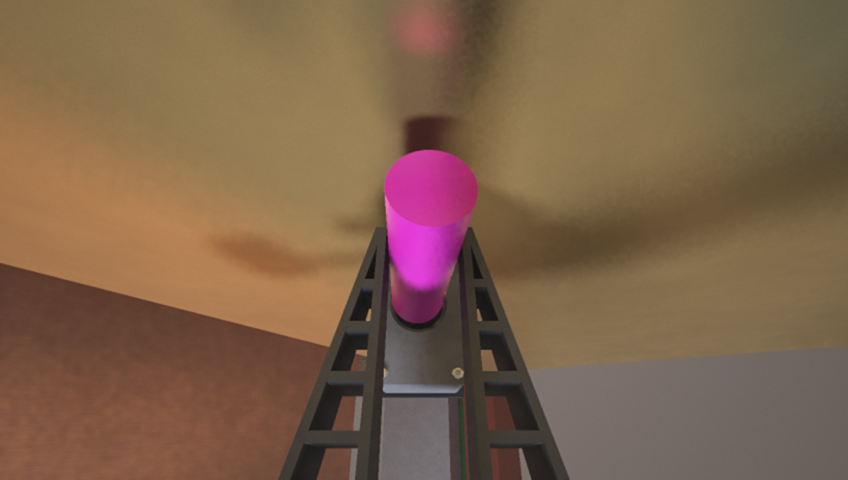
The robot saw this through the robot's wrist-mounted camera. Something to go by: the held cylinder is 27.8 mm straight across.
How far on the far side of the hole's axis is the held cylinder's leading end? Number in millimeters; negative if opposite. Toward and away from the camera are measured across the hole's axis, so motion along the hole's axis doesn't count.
0.1
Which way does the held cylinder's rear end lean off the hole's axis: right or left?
Right
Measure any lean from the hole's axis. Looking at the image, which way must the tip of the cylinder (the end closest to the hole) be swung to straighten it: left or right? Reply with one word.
right
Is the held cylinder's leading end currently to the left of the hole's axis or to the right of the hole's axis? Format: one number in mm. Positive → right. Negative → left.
-0.5
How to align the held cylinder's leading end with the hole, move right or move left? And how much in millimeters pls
0.5 mm right
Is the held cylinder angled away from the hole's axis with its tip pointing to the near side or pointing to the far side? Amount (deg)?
0°
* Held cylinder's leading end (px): (417,298)
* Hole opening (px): (418,303)
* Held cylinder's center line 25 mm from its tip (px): (419,281)
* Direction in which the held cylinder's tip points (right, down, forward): [-0.06, 0.47, 0.88]
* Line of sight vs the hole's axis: 18°
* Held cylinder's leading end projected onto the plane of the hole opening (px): (417,303)
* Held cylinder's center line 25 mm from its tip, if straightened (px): (416,281)
